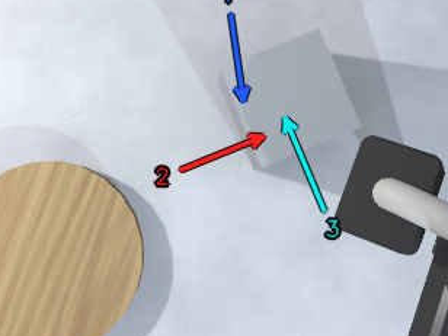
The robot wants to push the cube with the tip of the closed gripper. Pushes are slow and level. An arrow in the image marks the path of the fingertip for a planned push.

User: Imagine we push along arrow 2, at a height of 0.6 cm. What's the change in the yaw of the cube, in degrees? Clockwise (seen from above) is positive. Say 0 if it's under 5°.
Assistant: -18

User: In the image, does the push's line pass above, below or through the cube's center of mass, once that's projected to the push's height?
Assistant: Below it

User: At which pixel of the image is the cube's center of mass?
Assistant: (284, 103)

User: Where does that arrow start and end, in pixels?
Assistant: From (181, 169) to (262, 136)
